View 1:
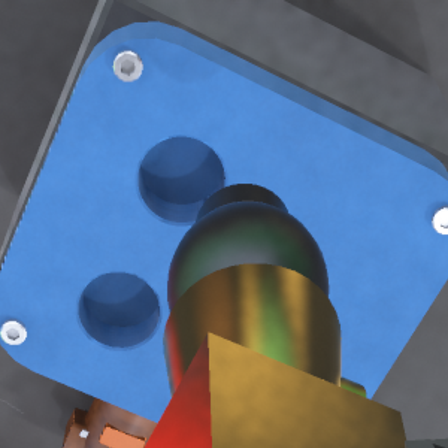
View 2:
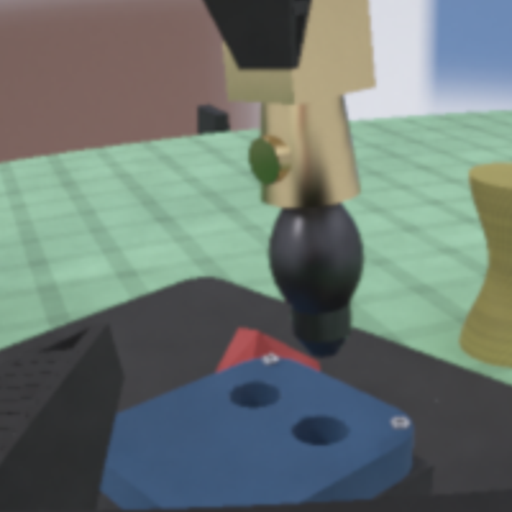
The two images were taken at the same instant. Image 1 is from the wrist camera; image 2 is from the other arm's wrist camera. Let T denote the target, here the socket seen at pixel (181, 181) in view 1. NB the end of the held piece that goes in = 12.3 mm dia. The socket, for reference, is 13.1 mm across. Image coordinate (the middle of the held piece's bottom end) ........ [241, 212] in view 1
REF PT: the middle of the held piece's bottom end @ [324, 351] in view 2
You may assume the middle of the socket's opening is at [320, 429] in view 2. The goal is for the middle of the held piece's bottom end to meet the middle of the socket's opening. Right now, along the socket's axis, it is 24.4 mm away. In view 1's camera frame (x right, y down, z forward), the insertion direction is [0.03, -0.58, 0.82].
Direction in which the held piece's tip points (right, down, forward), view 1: [0.02, -0.64, 0.77]
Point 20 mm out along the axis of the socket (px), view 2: [319, 350]
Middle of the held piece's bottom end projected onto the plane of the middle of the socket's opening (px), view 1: [237, 152]
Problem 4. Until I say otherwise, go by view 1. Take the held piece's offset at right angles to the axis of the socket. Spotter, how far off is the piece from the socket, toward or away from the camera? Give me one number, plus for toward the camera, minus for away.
+4.2 mm
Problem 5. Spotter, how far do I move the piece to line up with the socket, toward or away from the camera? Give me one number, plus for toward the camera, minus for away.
-4.2 mm
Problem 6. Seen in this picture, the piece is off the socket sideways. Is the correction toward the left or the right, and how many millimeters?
Toward the left, 8.3 mm
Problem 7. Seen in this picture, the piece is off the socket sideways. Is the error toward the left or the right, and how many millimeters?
Toward the right, 8.3 mm
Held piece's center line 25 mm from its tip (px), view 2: [314, 235]
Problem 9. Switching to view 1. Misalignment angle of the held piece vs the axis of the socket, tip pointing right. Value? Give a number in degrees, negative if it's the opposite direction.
-1
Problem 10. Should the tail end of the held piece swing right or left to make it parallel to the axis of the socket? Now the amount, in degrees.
1° left
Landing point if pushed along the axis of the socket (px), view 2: [325, 451]
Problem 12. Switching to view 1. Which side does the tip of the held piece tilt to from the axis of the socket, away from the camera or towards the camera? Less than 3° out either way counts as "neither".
Towards
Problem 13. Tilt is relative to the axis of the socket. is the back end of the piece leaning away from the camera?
yes
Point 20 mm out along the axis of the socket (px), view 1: [179, 231]
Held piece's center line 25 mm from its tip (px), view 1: [248, 306]
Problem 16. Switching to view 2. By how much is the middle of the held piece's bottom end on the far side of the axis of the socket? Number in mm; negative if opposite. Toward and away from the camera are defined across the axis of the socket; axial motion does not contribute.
-9.3
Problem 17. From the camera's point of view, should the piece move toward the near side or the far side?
Toward the far side.
